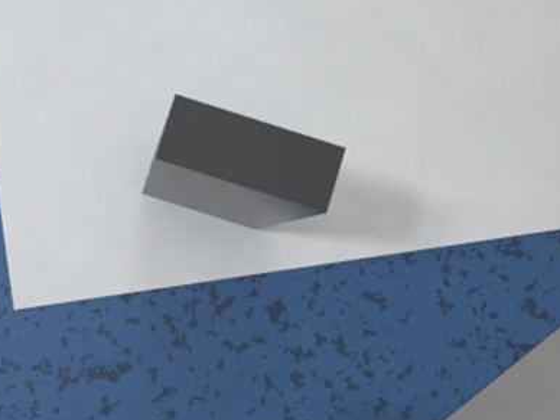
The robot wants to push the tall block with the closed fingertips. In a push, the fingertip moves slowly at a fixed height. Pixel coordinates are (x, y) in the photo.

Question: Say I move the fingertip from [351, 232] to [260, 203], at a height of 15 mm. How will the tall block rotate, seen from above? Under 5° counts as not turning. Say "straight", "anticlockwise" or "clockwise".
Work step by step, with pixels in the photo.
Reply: In the photo, it goes mostly left.
The center of mass is at [223, 175]. Projected to the push's height, it's at [209, 186].
The push's line passes through the center of mass.
Pushing left, through the center of mass, slides it with almost no turn.
Answer: straight
